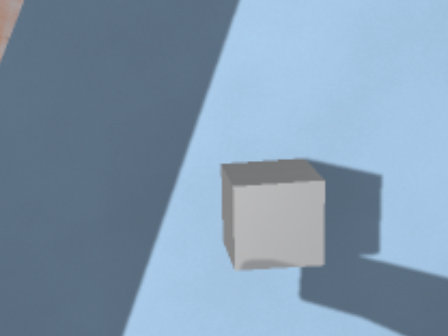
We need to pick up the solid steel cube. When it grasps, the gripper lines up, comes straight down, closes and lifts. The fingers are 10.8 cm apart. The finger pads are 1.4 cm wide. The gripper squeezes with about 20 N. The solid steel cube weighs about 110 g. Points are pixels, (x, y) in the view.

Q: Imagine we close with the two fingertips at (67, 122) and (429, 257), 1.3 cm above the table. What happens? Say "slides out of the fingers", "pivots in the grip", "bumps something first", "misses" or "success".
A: success
